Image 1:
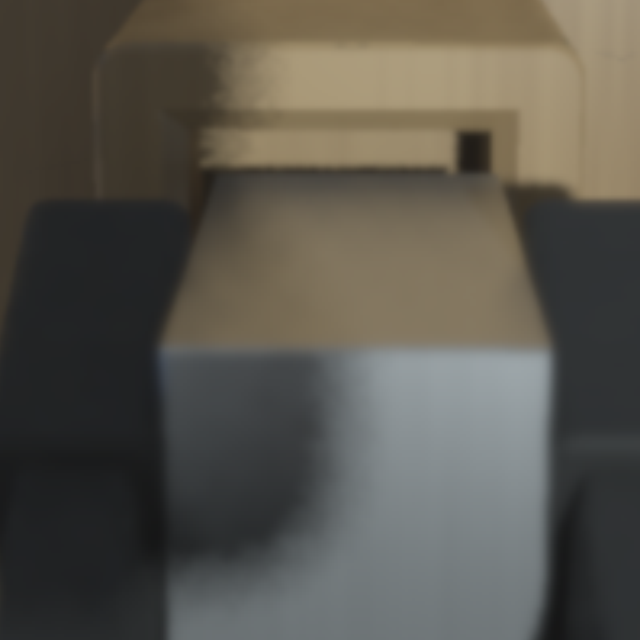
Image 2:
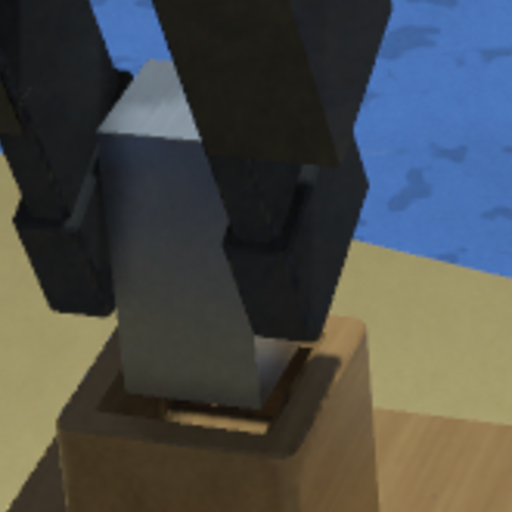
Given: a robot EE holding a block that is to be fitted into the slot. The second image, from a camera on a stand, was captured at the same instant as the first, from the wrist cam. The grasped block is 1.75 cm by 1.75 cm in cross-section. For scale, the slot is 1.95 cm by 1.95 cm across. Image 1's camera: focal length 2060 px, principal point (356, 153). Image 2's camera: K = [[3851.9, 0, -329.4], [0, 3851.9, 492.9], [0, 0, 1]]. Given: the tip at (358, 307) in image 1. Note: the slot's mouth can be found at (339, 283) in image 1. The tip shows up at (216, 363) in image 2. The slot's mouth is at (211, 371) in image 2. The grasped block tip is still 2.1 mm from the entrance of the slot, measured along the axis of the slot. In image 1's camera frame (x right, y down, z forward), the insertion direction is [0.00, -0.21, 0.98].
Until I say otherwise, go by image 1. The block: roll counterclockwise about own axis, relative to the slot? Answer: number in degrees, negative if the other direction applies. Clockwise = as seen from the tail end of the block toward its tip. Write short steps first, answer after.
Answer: Across its tip, its midline runs from (220, 307) to (495, 307)
Matched to the slot, that would run from (220, 307) to (495, 307)
So it's rolled about 0°
So: 0

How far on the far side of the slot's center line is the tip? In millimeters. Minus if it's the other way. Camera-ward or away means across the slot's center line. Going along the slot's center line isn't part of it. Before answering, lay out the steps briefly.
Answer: Image 1: tip at (358, 307), slot at (339, 283)
Image 2: tip at (216, 363), slot at (211, 371)
Let g be the gap along the axis, d the offset away from image 1's camera, and s the offset to the right in image 1
s ≈ 1.2 mm
In image 1 it looks 1.5 mm out along the axis: 0.27 g + 0.96 d - 0.02 s = 1.5
In image 2 it looks 0.9 mm out along the axis: 0.83 g - 0.51 d - 0.22 s = 0.9
Solving: g = 2.0 mm, d = 1.0 mm
So: +1.0

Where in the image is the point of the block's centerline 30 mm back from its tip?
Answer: (356, 475)

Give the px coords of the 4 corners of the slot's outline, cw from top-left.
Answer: (185, 134), (493, 134), (489, 427), (190, 427)

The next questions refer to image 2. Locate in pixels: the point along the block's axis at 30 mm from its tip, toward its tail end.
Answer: (196, 154)

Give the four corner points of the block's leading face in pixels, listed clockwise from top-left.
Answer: (174, 317), (307, 333), (261, 411), (125, 393)

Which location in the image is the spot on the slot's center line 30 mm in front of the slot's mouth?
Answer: (191, 164)

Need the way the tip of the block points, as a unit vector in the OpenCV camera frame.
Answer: [0.16, 0.81, 0.56]

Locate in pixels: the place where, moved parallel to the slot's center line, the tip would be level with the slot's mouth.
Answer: (218, 377)

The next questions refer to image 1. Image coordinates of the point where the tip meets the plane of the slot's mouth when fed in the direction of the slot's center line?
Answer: (358, 298)
